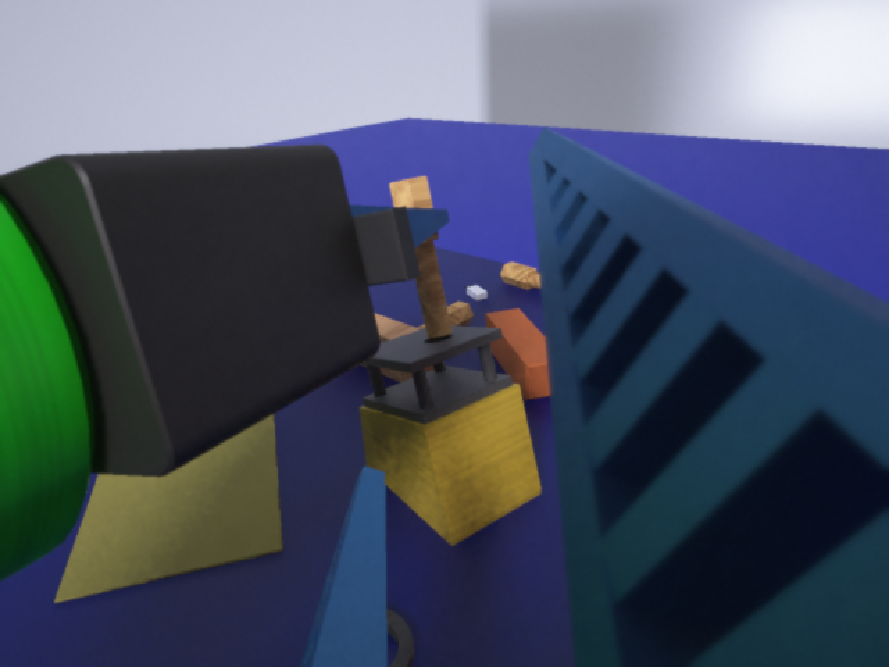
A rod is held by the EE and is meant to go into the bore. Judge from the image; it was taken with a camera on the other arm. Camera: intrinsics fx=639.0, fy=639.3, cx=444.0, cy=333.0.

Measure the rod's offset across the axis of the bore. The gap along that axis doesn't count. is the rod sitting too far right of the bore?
yes
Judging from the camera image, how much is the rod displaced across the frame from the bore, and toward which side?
1 mm toward the right
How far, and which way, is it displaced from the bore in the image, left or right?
1 mm right
